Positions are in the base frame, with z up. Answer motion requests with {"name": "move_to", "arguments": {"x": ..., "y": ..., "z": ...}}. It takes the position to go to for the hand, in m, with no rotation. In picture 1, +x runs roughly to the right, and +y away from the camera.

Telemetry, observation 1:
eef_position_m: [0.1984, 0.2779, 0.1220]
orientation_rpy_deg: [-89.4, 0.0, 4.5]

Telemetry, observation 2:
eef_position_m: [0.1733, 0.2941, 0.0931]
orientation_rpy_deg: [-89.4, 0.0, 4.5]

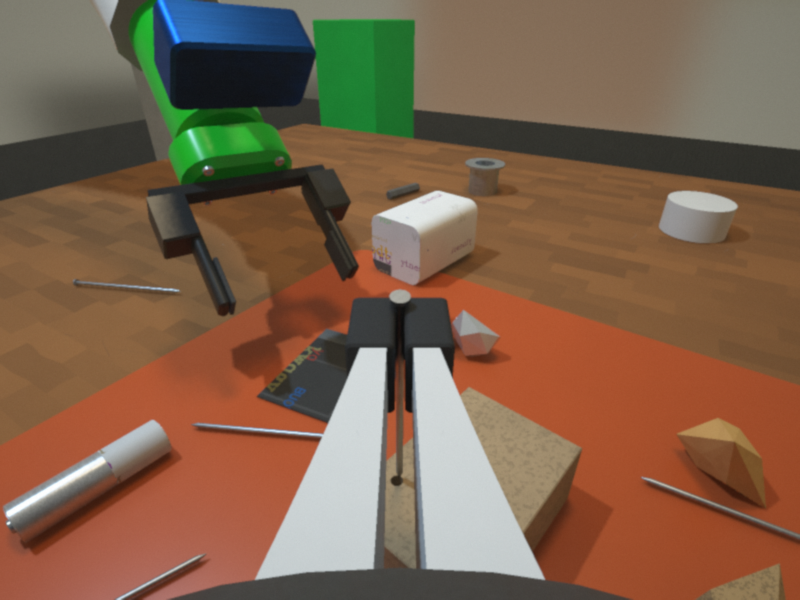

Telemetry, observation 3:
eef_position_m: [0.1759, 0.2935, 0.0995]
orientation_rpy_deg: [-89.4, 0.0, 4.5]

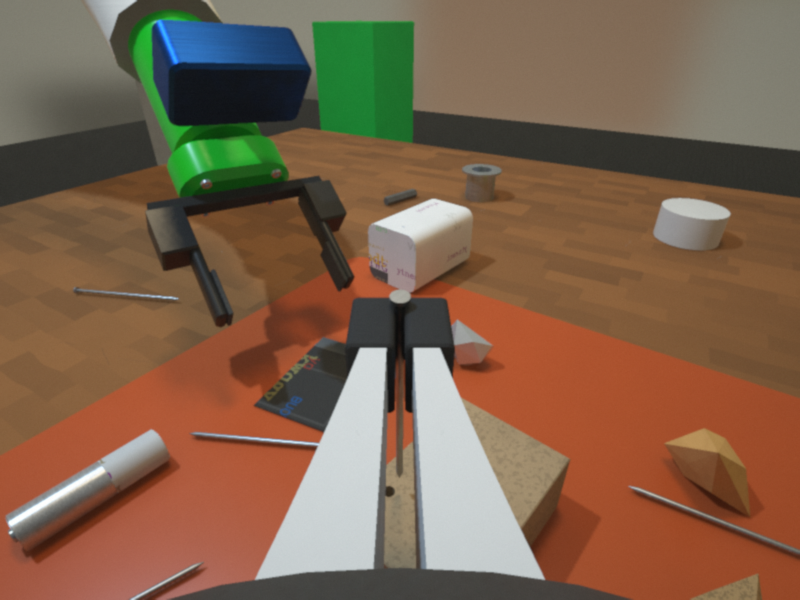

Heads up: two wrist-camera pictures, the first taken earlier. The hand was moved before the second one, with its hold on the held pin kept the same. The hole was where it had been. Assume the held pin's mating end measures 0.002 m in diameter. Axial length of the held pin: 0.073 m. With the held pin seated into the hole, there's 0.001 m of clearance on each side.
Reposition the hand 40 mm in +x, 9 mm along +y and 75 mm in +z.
{"name": "move_to", "arguments": {"x": 0.2159, "y": 0.3025, "z": 0.1745}}

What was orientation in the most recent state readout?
[-89.4, 0.0, 4.5]

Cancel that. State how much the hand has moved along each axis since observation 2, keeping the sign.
[0.0026, -0.0006, 0.0064]
